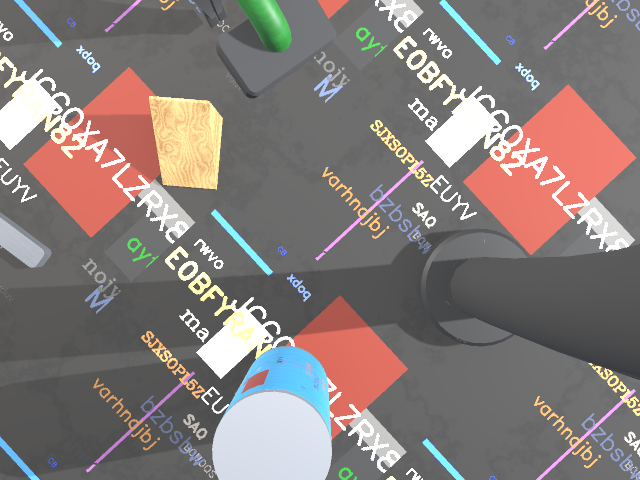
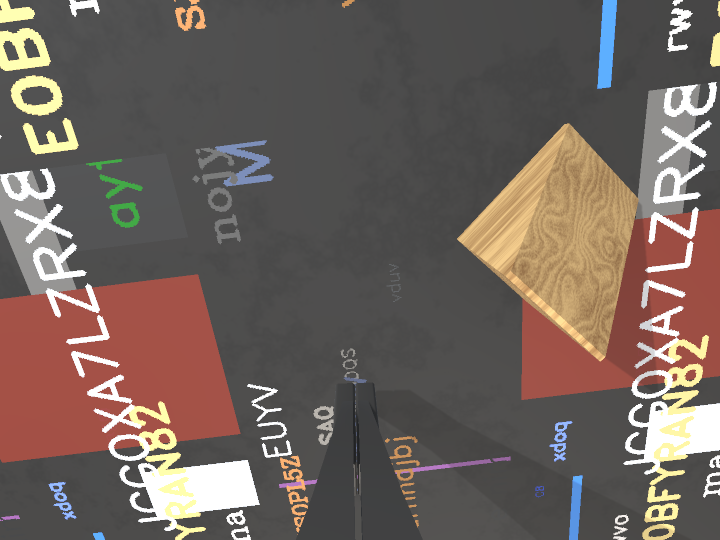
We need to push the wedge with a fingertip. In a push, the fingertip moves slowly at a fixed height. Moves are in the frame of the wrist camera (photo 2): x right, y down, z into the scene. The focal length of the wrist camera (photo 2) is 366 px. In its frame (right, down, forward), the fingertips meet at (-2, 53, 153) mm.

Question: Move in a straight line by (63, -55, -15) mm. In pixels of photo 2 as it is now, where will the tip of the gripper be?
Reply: (521, 263)

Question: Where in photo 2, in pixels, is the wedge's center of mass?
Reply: (550, 244)

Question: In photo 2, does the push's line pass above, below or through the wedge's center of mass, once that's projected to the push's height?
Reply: Through it

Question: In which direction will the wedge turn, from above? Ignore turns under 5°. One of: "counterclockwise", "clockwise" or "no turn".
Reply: no turn

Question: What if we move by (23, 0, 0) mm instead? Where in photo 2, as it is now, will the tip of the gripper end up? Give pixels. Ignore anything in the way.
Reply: (411, 396)

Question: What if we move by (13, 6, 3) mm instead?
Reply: (386, 407)

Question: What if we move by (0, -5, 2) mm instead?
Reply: (355, 384)
